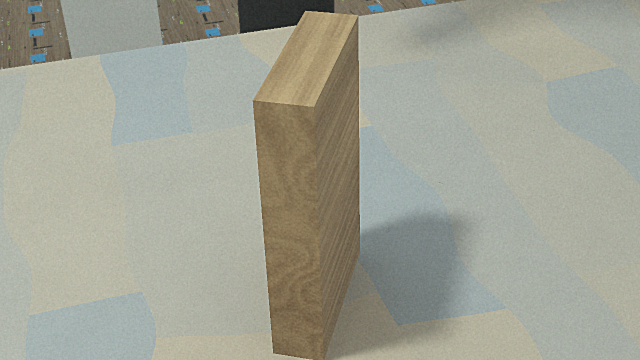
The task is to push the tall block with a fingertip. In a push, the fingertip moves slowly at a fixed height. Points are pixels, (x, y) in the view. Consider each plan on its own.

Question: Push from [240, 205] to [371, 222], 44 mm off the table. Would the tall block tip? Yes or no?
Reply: Yes

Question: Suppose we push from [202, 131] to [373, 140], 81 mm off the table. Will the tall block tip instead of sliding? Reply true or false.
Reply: true
